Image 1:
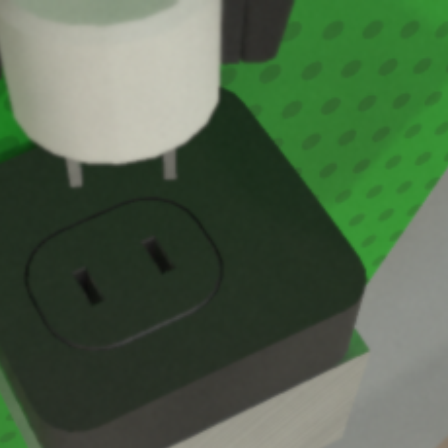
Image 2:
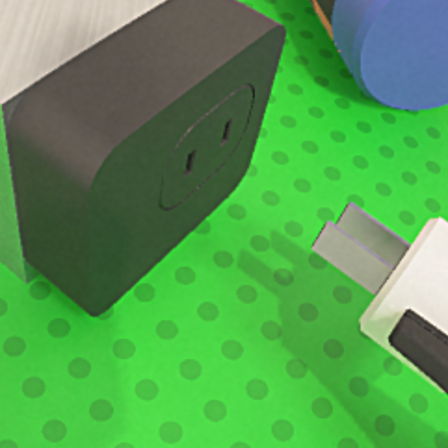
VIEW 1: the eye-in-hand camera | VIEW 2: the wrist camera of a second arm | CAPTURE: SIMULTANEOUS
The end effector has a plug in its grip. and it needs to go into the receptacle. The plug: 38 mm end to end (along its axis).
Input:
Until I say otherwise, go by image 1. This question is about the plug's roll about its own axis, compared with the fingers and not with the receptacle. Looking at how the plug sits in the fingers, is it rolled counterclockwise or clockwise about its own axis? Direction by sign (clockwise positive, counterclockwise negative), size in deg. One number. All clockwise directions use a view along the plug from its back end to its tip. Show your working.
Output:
Across its tip, its midline runs from x=70, y=170 to x=174, y=162
Square in the fingers, that would run from x=70, y=170 to x=174, y=162
So it's rolled about 0°
Final answer: 0

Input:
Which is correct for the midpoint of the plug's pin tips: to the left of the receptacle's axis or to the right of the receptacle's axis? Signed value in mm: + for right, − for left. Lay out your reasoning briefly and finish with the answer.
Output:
Tip at x=122, y=166, receptacle at x=123, y=270
Gap along the axis ≈ 30.0 mm
Pushed straight in, it lands at x=133, y=280
Its miss has a component of 8.9 px right
Scale that way ≈ 6.17 px/mm
Offset = 8.9 / 6.17 = 1.4 mm
Final answer: 1.4

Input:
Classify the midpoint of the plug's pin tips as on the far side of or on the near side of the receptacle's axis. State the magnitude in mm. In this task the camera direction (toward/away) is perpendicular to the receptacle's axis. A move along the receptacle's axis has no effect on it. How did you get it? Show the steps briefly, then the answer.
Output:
Image 1: tip at x=122, y=166, receptacle at x=123, y=270
Image 2: tip at x=330, y=223, receptacle at x=208, y=147
Let g be the gap along the axis, d the offset away from image 1's camera, and s the offset to the right in image 1
s ≈ 1.4 mm
In image 1 it looks 14.4 mm out along the axis: 0.54 g + 0.84 d - 0.01 s = 14.4
In image 2 it looks 27.5 mm out along the axis: 0.94 g + 0.16 d - 0.29 s = 27.5
Solving: g = 30.1 mm, d = -2.2 mm
Final answer: 2.2 mm to the near side

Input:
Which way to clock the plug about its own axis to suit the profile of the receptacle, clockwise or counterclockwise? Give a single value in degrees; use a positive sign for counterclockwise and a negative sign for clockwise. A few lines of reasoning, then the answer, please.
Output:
Across its tip, its midline runs from x=70, y=170 to x=174, y=162
Matched to the receptacle, that would run from x=75, y=186 to x=168, y=147
So it's rolled about 23° clockwise
Final answer: 23

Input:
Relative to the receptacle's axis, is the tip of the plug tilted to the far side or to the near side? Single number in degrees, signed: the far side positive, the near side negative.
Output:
0
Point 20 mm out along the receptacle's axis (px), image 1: x=115, y=197
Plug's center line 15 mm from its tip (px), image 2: x=393, y=268
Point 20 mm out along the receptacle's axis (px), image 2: x=287, y=201
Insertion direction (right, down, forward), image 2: [-0.74, -0.58, 0.35]
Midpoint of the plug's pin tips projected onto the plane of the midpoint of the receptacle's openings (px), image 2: x=209, y=140

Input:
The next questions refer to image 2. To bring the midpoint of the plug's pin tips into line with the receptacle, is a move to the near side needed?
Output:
No

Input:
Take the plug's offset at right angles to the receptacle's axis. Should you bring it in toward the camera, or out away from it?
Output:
Out away from it
